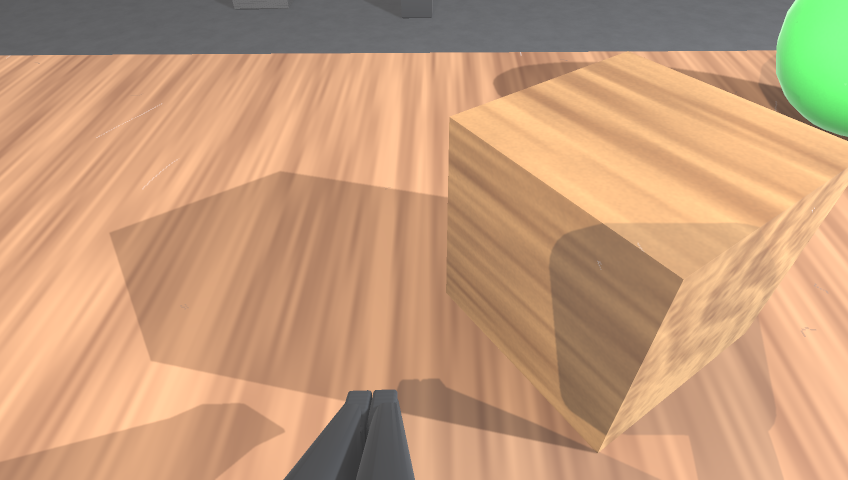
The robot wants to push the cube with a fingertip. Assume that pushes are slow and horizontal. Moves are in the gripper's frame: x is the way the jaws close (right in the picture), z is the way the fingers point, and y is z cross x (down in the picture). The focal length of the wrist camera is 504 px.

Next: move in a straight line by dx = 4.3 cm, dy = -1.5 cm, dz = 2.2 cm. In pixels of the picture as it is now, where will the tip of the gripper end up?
(562, 295)

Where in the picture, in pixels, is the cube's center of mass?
(613, 236)

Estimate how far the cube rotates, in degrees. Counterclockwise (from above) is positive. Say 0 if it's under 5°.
0

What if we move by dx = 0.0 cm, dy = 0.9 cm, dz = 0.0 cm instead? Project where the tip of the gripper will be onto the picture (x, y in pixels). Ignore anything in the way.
(375, 449)

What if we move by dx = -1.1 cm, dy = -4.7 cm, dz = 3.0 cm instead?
(329, 164)
